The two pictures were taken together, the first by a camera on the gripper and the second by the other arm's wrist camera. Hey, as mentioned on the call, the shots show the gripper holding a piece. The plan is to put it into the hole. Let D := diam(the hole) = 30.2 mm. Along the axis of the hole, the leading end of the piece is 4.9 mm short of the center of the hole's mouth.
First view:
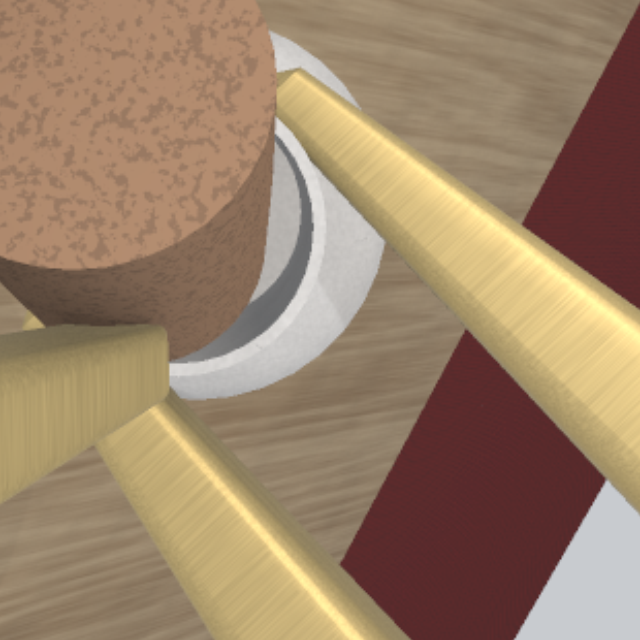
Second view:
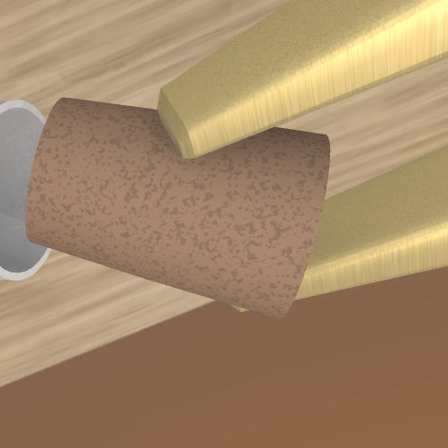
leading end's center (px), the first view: (141, 243)
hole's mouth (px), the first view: (177, 227)
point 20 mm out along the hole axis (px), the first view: (167, 238)
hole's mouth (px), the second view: (21, 190)
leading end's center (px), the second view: (49, 170)
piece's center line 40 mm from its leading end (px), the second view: (278, 222)
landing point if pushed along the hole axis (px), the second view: (25, 170)
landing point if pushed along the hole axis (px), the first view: (144, 240)
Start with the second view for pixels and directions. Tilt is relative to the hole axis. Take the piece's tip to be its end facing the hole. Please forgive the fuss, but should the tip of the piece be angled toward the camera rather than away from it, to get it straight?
No
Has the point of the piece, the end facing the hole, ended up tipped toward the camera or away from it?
Toward the camera
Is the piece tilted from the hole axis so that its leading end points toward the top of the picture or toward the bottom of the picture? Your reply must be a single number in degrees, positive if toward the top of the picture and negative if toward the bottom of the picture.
12.9
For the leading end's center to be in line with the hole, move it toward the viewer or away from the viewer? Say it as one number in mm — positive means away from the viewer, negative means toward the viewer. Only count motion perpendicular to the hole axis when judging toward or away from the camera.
-2
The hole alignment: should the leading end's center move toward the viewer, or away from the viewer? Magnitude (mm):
toward, 2 mm
